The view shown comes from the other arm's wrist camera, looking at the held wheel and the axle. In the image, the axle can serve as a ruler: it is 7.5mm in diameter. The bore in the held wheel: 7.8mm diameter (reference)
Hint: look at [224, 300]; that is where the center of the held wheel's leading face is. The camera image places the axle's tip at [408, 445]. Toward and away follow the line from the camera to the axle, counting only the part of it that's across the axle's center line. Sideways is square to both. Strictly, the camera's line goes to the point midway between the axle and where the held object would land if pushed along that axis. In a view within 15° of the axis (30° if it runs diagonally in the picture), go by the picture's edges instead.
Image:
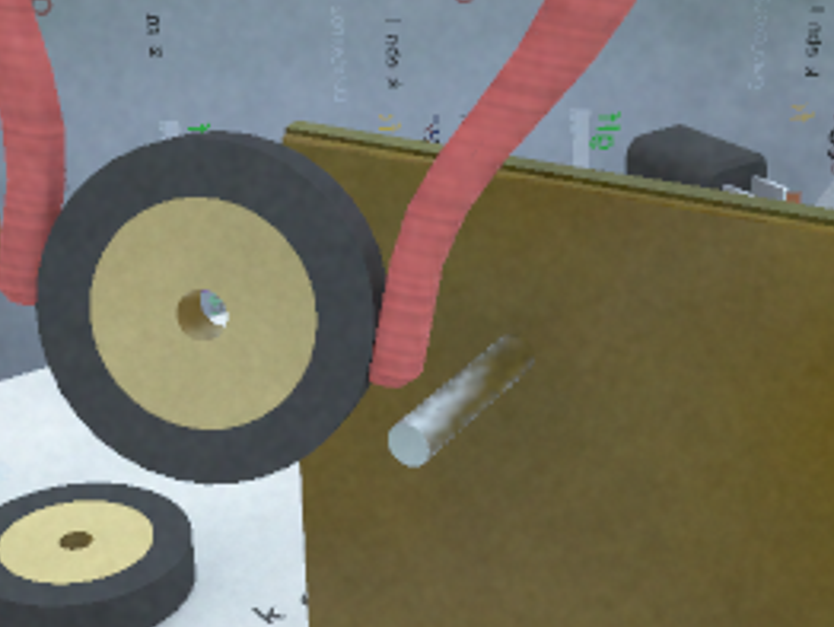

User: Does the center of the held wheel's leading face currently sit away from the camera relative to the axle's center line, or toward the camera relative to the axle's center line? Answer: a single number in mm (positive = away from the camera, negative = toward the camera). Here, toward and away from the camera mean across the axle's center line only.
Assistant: +4
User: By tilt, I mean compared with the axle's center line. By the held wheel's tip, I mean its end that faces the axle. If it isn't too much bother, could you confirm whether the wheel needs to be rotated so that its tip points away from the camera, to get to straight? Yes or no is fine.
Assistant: No
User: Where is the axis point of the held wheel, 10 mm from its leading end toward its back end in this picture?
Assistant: [205, 312]
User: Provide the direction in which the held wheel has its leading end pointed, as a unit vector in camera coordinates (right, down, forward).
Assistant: [0.21, -0.24, 0.95]
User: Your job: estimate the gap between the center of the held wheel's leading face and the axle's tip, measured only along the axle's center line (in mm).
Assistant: 10 mm
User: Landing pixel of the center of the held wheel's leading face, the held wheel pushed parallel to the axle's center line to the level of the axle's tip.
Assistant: [262, 276]
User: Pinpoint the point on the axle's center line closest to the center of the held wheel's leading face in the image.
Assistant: [374, 474]
